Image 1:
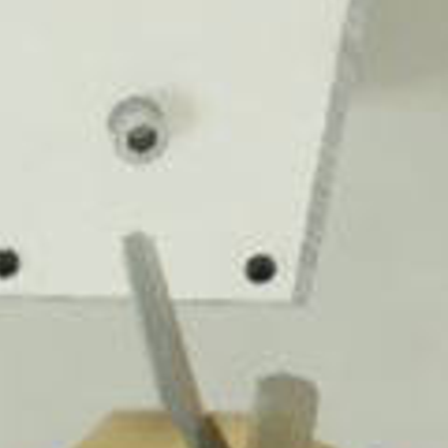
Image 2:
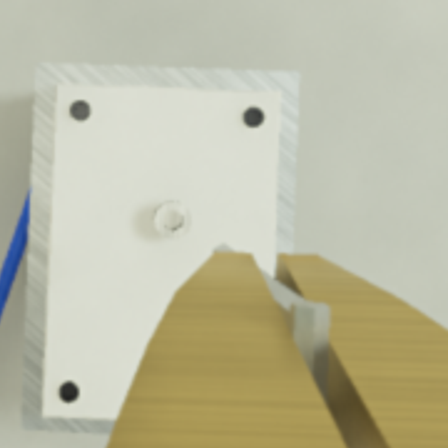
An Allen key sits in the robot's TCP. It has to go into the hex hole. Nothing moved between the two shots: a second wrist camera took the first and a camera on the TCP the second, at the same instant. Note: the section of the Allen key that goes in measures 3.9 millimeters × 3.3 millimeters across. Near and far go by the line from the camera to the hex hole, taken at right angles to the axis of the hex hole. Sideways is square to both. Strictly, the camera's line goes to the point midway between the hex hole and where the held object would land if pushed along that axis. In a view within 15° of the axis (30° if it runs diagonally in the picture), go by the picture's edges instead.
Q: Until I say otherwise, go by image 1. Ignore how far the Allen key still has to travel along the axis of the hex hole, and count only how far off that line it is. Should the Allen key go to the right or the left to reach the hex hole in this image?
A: The right
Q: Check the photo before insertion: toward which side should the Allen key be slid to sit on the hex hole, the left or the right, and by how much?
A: The right, 4.5 mm
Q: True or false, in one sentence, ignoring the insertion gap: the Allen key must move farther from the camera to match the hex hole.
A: True, it must move farther from the camera.
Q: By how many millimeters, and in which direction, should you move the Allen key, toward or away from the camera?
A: 5.4 mm away from the camera
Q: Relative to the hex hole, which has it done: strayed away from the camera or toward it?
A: toward
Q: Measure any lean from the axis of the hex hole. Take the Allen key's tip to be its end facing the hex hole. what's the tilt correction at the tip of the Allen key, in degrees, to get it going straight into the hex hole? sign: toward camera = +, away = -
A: +2°
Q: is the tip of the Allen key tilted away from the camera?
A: yes
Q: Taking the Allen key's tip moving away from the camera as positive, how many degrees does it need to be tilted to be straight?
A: -2°
